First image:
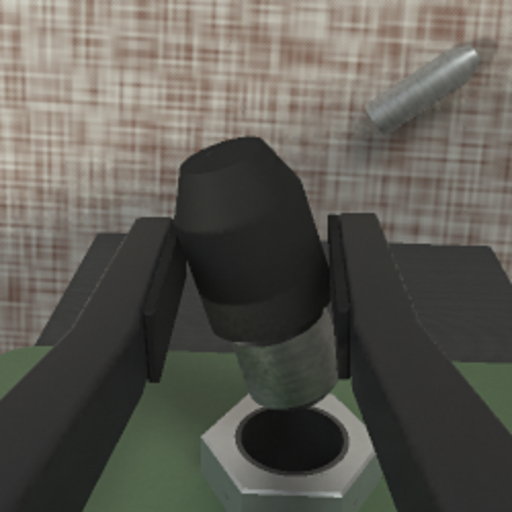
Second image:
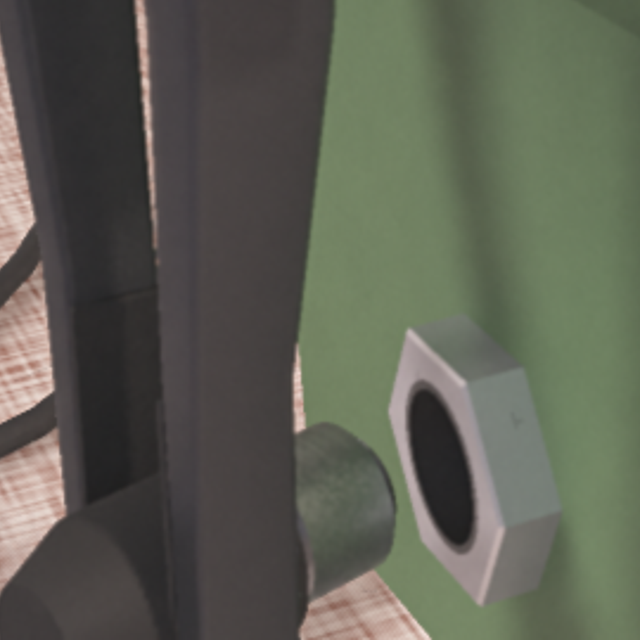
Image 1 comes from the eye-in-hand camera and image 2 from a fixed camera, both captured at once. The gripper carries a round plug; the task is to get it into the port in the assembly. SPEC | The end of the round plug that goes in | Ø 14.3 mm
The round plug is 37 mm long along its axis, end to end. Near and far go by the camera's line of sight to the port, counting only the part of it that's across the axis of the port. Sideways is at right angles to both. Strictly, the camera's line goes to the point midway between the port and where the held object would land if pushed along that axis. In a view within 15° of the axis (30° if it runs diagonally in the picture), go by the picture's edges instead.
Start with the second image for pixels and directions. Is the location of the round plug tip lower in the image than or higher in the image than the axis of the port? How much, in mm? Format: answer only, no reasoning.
Higher, 0.3 mm

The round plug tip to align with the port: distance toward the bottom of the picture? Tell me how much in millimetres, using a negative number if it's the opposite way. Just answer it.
+0.3

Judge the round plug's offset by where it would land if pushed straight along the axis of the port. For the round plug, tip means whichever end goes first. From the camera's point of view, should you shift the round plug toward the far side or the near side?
The near side

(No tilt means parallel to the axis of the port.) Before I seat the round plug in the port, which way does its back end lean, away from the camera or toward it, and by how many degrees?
Toward the camera, by 17 degrees.

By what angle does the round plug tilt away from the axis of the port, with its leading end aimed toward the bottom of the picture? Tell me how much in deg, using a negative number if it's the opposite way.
-8

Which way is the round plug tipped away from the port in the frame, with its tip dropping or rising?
rising

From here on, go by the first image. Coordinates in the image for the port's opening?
(292, 437)

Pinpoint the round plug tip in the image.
(300, 388)

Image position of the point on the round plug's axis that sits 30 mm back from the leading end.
(237, 200)

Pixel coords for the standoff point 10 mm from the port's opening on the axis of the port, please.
(294, 375)

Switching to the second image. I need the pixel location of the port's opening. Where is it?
(440, 466)

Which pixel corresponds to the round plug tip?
(361, 487)

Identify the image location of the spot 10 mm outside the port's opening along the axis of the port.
(344, 495)

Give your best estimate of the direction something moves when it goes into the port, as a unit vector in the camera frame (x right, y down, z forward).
[0.90, -0.15, 0.41]

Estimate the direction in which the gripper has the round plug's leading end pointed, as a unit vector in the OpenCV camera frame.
[0.71, -0.17, 0.68]

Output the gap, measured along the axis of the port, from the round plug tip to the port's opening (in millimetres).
7.9 mm

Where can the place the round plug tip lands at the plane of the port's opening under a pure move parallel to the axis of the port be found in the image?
(436, 464)

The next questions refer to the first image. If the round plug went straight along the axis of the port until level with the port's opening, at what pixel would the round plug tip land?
(298, 436)

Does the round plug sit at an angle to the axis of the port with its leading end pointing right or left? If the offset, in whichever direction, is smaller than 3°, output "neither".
Right

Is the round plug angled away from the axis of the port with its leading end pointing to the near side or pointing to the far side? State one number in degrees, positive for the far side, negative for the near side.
+2

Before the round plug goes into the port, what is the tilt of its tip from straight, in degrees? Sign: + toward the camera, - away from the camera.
-2°
